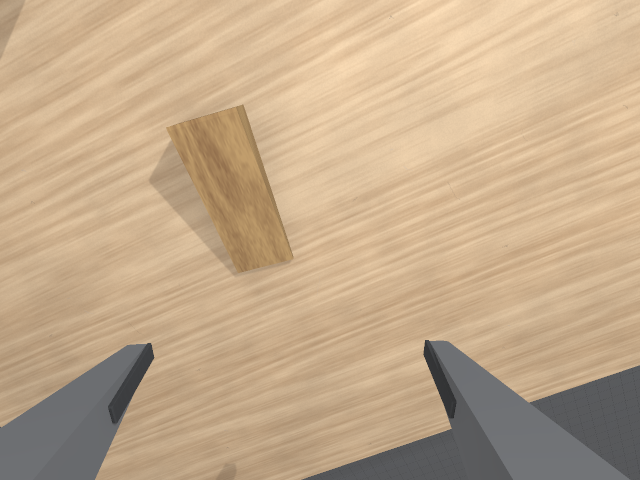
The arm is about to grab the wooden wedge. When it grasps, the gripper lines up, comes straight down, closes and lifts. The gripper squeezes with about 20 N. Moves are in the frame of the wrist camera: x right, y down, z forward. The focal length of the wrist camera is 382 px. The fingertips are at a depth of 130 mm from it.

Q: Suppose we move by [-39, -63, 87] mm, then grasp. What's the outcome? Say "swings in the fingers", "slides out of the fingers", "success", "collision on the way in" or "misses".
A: success
